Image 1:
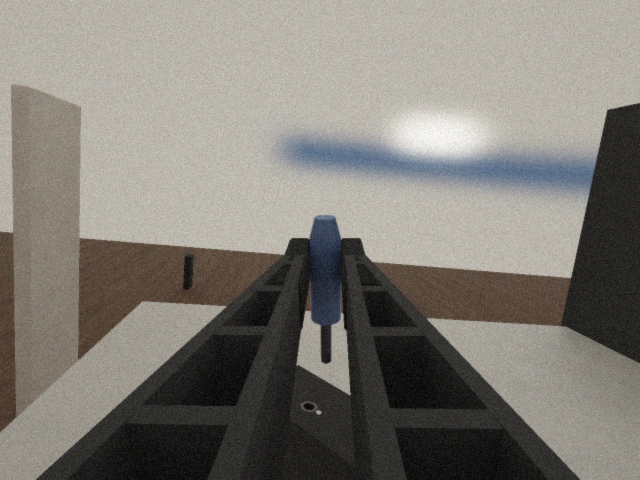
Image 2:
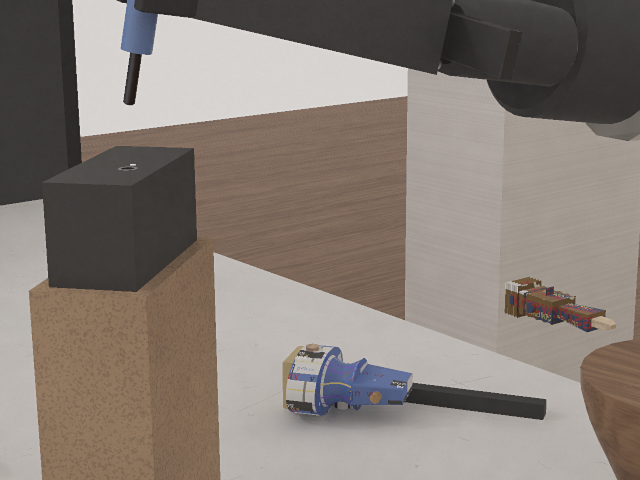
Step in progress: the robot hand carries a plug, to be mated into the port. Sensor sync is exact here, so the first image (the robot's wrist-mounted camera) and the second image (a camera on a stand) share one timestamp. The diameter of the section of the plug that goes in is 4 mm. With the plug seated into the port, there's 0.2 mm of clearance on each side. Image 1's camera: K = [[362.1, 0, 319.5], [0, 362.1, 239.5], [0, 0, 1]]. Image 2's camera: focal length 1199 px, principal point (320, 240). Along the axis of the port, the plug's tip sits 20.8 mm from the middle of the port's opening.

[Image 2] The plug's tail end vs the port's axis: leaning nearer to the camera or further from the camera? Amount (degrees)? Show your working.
If it were straight, the plug would be seen about 82° from end-on
It's seen about 79° from end-on
Its tail end leans 82 - 79 = 3° nearer to the camera, so its tip points further from the camera
Final answer: Nearer, 3°
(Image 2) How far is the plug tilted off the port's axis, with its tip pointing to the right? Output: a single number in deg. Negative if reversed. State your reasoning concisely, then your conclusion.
Tip at (128, 104)
20 mm back along its center line: (137, 45)
If it were straight, that would be at (125, 44)
The difference has a component of 11.2 px to the right
At about 3.06 px/mm, that's 11.2 / 3.06 = 3.7 mm
Its tail end leans asin(3.7 / 20) = 11° that way, so its tip points to the left
Final answer: -11
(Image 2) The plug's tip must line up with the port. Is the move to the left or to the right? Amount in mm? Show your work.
Tip at (128, 104), port at (127, 168)
Gap along the axis ≈ 20.8 mm
Pushed straight in, it lands at (131, 165)
Its miss has a component of 4.1 px to the right
Scale that way ≈ 3.01 px/mm
Offset = 4.1 / 3.01 = 1.4 mm
Final answer: Left, 1.4 mm
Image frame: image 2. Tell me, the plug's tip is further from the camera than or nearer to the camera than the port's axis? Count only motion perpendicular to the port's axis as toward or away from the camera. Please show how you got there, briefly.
Image 2: tip at (128, 104), port at (127, 168)
Image 1: tip at (326, 361), port at (309, 406)
Let g be the gap along the axis, d the offset away from image 2's camera, and s the offset to the right in image 2
s ≈ 1.4 mm
In image 2 it looks 21.4 mm out along the axis: 0.98 g + 0.19 d = 21.4
In image 1 it looks 4.4 mm across the axis (right is positive): 0.94 d - 0.35 s = 4.4
Solving: g = 20.8 mm, d = 5.2 mm
Final answer: Further
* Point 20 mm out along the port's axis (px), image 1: (314, 358)
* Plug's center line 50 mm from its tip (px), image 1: (325, 230)
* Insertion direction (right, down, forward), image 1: [-0.11, 0.98, 0.15]
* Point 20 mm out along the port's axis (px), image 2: (124, 109)
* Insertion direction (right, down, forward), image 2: [0.01, 0.97, 0.25]
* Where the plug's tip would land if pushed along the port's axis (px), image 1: (320, 413)
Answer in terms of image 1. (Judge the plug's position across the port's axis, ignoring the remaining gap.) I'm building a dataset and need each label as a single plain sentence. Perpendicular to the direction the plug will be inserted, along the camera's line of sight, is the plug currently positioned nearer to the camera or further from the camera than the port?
It is positioned nearer to the camera.
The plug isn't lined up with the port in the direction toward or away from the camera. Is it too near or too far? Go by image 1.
Too near
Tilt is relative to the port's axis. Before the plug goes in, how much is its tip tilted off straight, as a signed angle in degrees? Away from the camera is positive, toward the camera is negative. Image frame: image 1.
+9°
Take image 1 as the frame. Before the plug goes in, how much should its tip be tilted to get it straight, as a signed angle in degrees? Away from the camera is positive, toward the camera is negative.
-9°
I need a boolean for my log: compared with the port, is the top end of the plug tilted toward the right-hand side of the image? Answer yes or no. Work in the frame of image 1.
no
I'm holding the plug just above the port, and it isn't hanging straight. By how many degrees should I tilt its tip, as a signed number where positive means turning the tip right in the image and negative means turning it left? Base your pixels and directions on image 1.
-6°
